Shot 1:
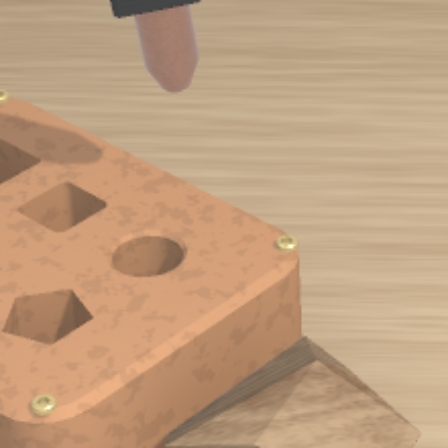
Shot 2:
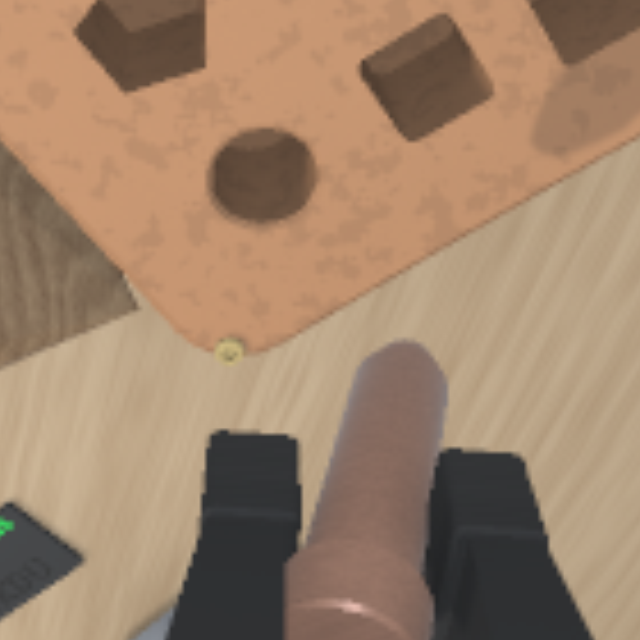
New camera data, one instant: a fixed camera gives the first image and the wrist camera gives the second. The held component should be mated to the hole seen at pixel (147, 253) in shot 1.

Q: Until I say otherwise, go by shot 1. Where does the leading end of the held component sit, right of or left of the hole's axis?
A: right

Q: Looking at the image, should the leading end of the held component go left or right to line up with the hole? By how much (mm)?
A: 9 mm left

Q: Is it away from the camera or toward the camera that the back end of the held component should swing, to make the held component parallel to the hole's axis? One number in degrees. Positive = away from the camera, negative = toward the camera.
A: 16.7

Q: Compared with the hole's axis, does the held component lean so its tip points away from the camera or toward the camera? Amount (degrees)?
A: 16.7° away

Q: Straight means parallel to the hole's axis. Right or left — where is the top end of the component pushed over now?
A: It is pushed over to the left.

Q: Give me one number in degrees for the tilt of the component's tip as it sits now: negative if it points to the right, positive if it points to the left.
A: -5.3°

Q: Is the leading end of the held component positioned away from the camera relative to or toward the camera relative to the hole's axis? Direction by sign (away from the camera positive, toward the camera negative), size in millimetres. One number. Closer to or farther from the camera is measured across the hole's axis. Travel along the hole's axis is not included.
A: 17

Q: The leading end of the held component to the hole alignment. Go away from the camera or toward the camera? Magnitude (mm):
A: 17 mm toward

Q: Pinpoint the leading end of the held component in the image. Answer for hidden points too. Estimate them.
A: (175, 80)

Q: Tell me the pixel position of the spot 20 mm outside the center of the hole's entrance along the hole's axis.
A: (141, 176)

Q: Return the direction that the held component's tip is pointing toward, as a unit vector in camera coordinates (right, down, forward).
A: [0.07, 0.71, 0.70]

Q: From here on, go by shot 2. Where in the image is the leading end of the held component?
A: (406, 364)

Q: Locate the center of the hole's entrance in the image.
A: (265, 179)

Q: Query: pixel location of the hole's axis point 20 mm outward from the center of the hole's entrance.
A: (276, 243)

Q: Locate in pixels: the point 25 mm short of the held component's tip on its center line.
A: (384, 463)

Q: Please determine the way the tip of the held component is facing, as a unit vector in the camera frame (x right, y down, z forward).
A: [0.23, -0.58, 0.78]

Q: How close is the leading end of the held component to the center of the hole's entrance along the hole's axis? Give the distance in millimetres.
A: 33 mm

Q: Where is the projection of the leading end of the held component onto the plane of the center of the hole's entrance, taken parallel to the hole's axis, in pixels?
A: (368, 242)

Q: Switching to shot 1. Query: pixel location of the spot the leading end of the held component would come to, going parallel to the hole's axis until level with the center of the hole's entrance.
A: (184, 205)
